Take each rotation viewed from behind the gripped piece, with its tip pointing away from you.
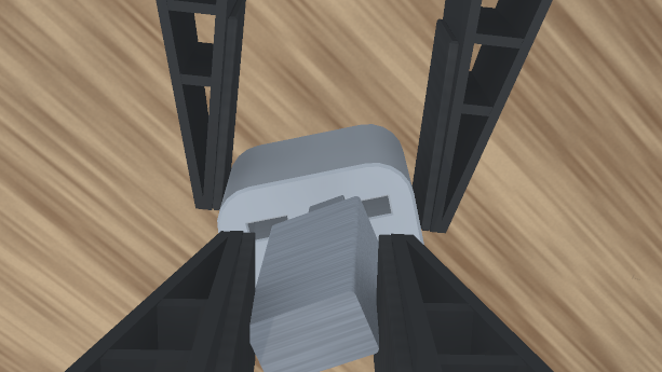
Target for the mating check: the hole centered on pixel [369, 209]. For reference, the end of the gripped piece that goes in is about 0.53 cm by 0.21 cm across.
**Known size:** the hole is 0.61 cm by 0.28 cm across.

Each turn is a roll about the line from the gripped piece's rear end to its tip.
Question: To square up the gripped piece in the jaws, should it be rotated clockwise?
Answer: Yes
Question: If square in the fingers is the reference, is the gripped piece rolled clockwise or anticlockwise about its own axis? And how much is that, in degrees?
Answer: Anticlockwise, 23.1°
